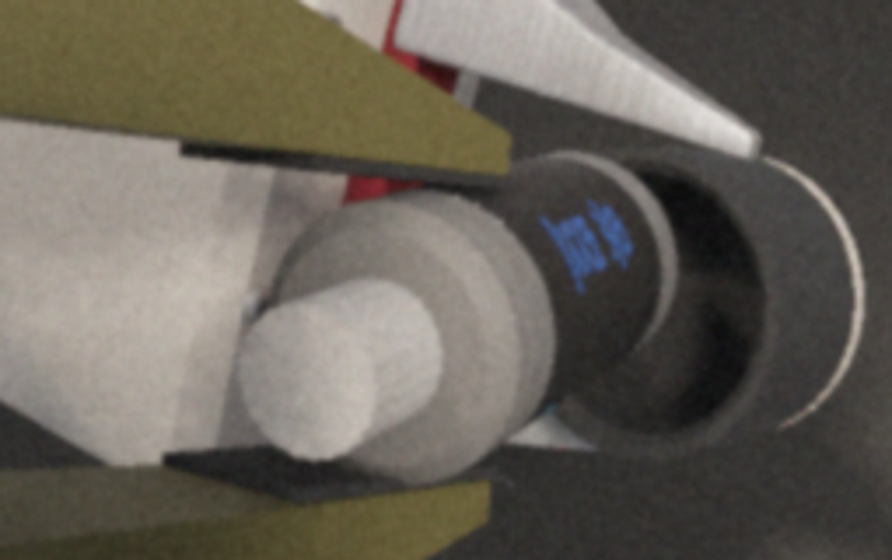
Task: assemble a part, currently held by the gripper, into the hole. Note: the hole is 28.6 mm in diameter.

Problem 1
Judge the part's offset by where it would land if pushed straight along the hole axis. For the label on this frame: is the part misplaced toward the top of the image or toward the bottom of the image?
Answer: Top
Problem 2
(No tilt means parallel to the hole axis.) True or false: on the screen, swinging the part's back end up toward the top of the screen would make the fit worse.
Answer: False
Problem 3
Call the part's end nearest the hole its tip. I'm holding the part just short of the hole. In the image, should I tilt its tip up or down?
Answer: Down
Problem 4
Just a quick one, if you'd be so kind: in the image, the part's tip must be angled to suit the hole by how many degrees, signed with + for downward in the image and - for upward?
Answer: +8°
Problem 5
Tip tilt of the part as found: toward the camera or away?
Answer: As found, the tip is tilted 12° away from the camera.
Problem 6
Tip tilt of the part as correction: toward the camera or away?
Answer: As correction, the tip should be tilted 12° toward the camera.
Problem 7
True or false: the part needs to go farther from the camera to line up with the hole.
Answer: False
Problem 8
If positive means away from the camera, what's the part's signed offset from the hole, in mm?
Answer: +5.3 mm
